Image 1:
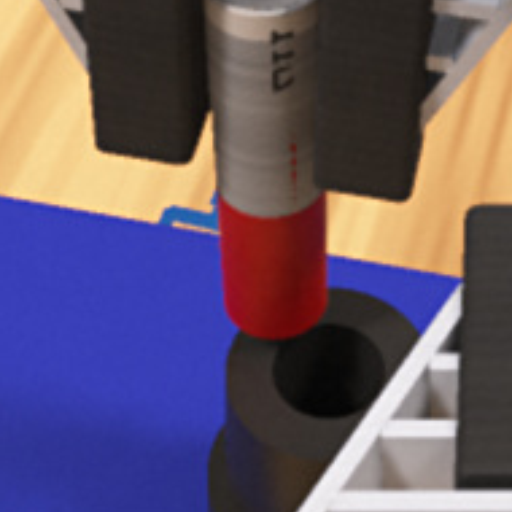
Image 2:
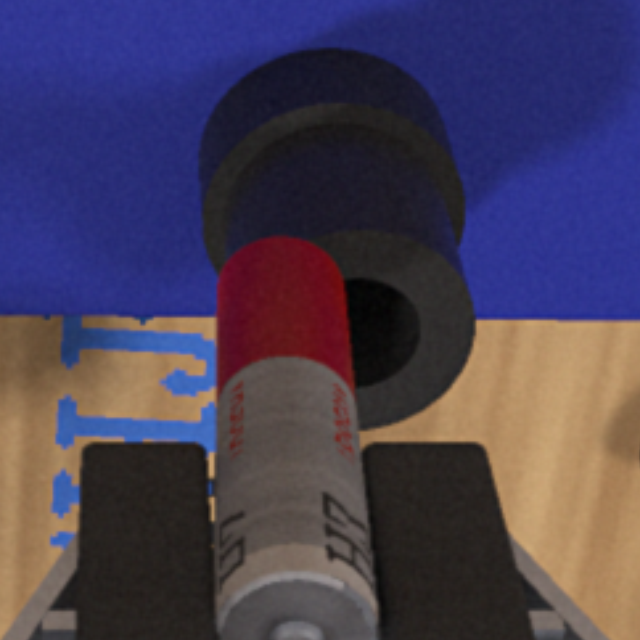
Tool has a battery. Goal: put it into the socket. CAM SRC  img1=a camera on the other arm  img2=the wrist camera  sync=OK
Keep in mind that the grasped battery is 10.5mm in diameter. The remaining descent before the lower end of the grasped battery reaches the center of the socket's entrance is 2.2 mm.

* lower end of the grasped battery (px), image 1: [276, 299]
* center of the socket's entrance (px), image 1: [329, 370]
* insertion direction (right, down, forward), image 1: [-0.11, 0.70, 0.70]
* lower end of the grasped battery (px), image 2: [279, 290]
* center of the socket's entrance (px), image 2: [354, 334]
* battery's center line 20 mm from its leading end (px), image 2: [286, 426]
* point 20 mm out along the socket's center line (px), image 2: [380, 479]
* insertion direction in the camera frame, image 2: [0.00, -0.51, 0.86]
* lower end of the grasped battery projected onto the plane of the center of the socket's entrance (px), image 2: [278, 276]
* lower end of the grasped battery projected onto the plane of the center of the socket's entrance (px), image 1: [275, 312]
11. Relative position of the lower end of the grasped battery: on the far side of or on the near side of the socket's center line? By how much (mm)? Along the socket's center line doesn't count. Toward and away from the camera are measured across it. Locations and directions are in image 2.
6.9 mm to the near side
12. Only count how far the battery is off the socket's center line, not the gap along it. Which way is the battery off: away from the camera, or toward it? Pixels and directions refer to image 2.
toward
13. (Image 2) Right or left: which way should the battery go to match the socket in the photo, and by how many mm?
Right, 5.6 mm
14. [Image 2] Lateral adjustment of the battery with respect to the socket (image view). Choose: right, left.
Right
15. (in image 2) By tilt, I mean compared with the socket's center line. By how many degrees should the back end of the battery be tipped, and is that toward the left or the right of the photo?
2°, toward the right.
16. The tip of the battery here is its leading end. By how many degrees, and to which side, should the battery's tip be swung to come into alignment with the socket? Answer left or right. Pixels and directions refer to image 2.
2 degrees, left
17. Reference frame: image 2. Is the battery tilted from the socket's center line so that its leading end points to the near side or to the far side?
far side
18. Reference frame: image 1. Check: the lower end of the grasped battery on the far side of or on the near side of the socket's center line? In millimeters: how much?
6.9 mm to the far side
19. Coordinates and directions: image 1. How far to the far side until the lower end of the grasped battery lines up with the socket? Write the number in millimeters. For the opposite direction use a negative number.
-6.9
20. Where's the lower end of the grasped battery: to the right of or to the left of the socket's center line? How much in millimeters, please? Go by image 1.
5.6 mm left
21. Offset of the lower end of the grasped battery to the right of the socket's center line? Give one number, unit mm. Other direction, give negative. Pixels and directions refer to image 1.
-5.6
